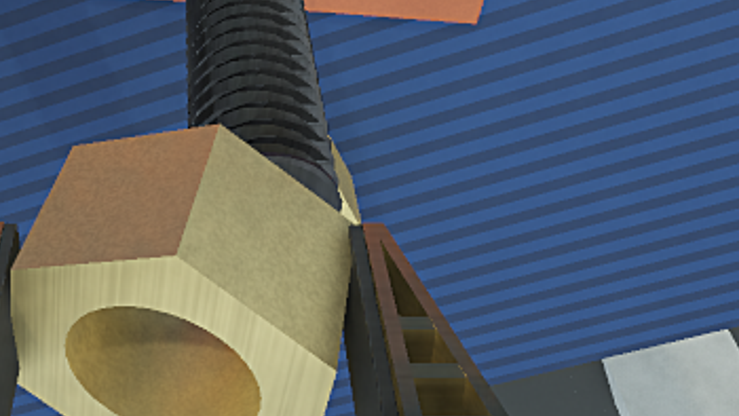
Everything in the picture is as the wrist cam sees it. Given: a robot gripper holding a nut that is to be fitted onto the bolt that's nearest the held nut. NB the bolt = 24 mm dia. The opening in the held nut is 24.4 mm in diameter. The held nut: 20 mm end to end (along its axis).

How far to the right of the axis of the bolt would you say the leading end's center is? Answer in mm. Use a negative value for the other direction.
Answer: -9
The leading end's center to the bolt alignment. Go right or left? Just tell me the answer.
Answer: right
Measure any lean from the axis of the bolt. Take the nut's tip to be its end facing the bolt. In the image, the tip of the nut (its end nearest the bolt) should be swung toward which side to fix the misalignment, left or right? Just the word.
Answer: left
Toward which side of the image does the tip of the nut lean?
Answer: Right
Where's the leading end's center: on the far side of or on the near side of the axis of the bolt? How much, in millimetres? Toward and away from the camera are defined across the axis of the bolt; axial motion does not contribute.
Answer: 8 mm to the near side
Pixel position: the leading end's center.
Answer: x=203, y=238
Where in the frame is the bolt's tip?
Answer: x=266, y=214
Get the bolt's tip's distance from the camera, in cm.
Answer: 15.0 cm
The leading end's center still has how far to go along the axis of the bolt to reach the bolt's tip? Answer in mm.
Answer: 11 mm
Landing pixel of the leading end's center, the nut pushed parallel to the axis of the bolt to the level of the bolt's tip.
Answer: x=201, y=179
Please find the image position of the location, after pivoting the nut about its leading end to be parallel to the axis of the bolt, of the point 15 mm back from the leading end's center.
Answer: x=206, y=338
